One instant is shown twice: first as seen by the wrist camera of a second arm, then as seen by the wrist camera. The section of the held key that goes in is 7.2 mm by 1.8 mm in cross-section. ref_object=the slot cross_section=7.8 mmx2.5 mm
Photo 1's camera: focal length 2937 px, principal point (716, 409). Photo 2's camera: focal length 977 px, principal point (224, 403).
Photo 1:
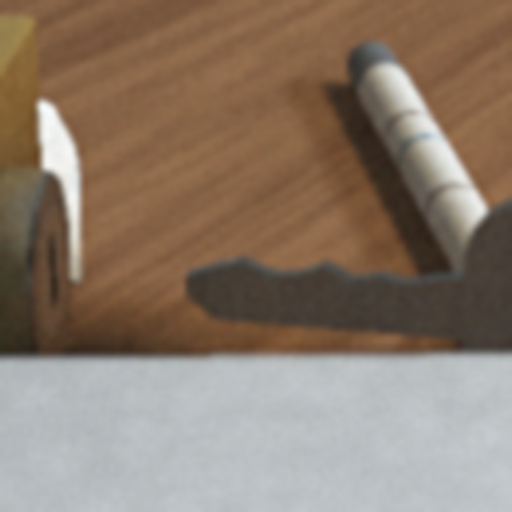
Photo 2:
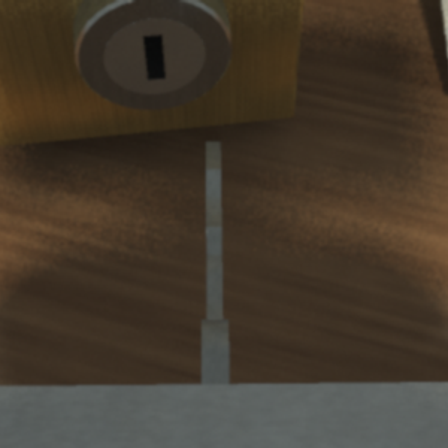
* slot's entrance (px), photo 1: (52, 270)
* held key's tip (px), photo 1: (187, 282)
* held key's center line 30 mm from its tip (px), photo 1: (475, 305)
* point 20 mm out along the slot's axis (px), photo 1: (252, 277)
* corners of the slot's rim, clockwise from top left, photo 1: (52, 229), (57, 302), (52, 311), (48, 238)
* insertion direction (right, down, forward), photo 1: [-1.00, -0.03, -0.03]
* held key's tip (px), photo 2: (213, 147)
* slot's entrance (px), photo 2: (154, 57)
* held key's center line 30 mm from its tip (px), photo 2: (215, 357)
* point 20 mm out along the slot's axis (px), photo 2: (169, 183)
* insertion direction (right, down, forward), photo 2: [-0.12, -0.91, 0.41]
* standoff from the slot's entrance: 12 mm
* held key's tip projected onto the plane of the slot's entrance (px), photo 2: (202, 72)
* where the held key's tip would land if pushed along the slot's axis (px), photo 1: (66, 278)
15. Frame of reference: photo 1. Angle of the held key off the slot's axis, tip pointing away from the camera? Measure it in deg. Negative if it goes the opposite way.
5
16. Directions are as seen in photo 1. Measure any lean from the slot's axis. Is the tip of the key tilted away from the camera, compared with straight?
Yes
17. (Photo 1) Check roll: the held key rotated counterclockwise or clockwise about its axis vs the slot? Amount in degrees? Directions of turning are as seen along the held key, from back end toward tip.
clockwise, 1°
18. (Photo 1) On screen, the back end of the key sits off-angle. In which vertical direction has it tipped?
Down
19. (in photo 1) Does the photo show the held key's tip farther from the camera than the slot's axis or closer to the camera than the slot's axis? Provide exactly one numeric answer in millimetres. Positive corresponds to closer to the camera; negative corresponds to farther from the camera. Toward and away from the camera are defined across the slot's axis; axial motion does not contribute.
-7
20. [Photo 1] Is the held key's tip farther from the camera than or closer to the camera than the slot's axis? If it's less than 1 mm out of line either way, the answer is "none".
farther
